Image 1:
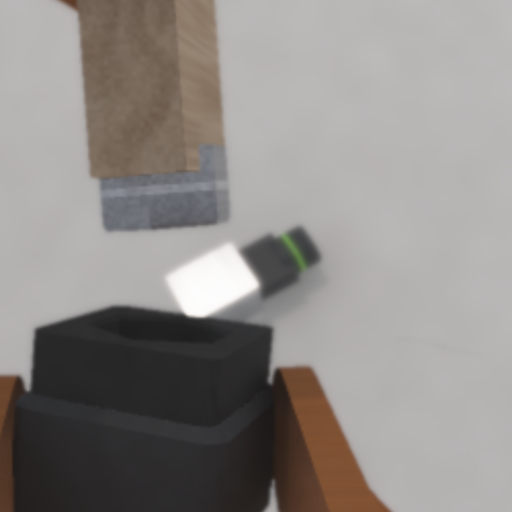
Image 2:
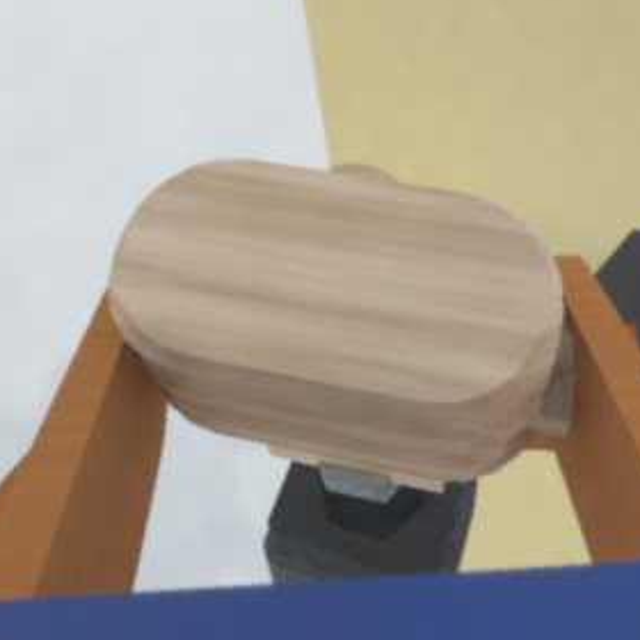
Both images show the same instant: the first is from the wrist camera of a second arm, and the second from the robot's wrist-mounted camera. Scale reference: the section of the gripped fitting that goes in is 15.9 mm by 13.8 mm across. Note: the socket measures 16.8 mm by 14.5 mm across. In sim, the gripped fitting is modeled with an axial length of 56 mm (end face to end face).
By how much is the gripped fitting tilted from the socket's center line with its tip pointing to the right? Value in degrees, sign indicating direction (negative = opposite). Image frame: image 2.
3
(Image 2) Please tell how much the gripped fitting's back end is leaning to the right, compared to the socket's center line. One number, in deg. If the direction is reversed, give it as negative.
-3
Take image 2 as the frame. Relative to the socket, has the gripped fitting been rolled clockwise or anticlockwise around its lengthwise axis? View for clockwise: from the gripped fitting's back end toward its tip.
anticlockwise
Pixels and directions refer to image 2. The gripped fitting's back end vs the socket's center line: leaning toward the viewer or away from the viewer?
toward
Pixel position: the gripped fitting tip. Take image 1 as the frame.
(168, 227)
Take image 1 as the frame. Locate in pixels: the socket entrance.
(161, 328)
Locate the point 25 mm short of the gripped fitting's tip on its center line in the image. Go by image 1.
(153, 16)
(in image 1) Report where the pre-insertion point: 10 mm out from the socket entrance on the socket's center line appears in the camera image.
(167, 245)
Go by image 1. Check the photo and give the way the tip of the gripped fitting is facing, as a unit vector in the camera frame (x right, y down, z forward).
[0.07, 1.00, 0.03]
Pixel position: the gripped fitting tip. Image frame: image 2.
(367, 446)
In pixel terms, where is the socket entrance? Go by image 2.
(371, 482)
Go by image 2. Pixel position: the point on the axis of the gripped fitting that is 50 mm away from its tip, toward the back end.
(333, 294)
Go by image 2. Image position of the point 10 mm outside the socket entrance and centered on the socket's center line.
(369, 452)
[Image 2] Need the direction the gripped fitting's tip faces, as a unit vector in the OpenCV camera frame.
[0.09, 0.58, 0.81]
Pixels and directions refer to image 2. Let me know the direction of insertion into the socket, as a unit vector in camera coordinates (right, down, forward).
[0.05, 0.70, 0.72]
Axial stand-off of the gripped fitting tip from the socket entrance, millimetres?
12.1 mm
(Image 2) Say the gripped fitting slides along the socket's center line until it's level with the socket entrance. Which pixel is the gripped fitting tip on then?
(370, 483)
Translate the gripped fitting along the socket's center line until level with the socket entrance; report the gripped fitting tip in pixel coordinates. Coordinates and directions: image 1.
(160, 327)
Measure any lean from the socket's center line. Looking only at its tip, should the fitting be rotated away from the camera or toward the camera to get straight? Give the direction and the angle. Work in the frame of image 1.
Away from the camera, 2°
